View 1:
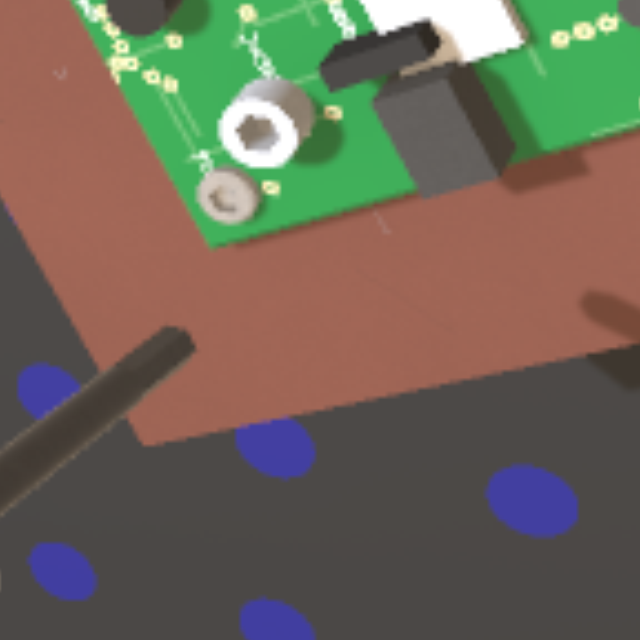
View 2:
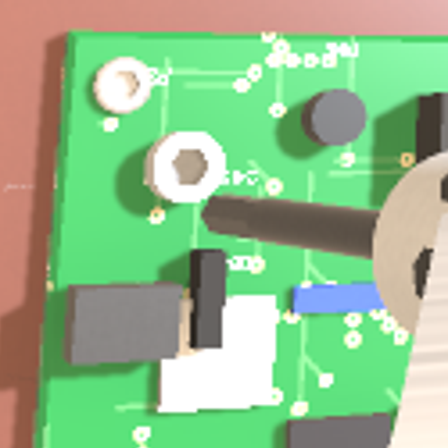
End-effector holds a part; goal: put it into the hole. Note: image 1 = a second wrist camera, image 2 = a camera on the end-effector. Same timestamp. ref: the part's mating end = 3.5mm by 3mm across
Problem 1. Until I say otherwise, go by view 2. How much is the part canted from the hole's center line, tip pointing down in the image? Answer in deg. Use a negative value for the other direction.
-1
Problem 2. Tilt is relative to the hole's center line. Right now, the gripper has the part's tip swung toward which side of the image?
Left
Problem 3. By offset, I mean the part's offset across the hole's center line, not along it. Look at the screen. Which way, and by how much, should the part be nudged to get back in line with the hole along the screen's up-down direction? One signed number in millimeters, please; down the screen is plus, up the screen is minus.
-3 mm
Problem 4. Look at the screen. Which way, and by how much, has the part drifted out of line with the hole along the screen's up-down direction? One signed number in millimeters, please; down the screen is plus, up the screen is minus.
+3 mm
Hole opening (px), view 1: [257, 134]
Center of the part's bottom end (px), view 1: [176, 344]
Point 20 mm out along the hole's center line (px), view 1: [180, 233]
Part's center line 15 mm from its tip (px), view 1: [91, 411]
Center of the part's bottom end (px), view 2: [218, 213]
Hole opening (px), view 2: [189, 166]
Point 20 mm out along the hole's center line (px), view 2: [231, 170]
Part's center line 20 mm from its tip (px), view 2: [321, 227]
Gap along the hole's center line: 34 mm
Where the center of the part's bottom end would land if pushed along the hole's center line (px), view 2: [147, 200]
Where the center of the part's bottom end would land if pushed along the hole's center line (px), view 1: [309, 159]
